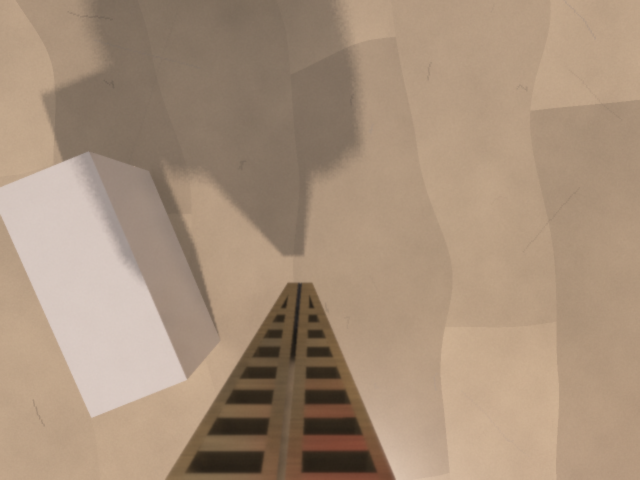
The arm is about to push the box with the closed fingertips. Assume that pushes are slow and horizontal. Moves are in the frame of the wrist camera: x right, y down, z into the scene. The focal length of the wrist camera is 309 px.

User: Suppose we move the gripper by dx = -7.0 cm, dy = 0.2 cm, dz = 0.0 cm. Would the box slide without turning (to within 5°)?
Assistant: No.

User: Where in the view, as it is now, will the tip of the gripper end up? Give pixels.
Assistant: (125, 303)

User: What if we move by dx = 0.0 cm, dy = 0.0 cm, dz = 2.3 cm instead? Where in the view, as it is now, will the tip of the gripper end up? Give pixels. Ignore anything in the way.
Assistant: (303, 290)
